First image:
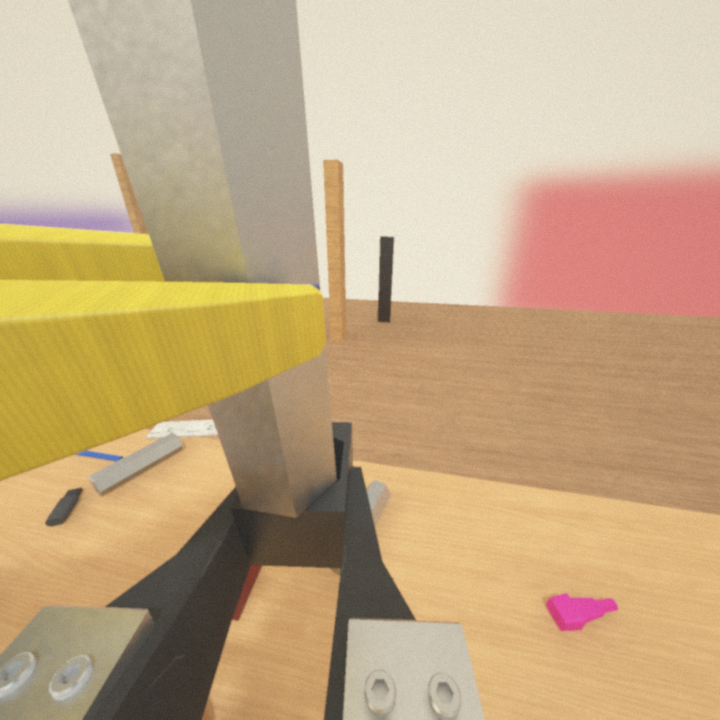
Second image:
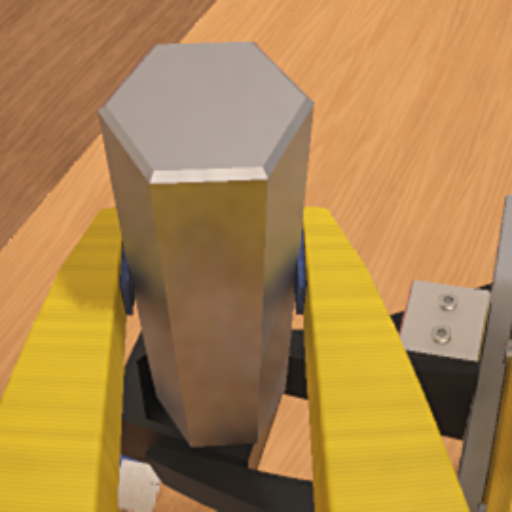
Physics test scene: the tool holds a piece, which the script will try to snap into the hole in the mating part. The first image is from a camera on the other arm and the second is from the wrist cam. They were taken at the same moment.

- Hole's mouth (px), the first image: [300, 458]
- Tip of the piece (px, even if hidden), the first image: [288, 475]
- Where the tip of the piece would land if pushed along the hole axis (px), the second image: [221, 396]
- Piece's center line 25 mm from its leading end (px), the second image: [217, 340]
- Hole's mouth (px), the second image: [197, 380]
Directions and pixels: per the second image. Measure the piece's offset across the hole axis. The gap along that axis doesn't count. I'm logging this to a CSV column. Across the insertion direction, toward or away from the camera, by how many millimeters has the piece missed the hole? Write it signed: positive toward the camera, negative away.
4.0
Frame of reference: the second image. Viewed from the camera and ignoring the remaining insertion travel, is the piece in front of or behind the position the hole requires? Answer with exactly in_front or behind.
in_front
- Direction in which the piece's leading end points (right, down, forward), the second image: [-0.04, 0.73, 0.68]
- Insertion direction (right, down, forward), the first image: [0.01, 0.86, 0.50]
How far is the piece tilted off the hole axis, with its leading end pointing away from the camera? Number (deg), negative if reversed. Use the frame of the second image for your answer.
0
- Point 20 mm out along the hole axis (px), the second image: [191, 334]
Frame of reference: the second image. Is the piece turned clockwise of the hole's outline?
No.
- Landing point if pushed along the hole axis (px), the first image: [288, 476]
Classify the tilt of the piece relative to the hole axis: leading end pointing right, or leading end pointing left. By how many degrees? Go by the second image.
0°
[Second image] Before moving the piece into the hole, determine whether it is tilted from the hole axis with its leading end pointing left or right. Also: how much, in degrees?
0°
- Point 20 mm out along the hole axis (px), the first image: [291, 399]
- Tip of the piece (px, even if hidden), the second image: [221, 396]
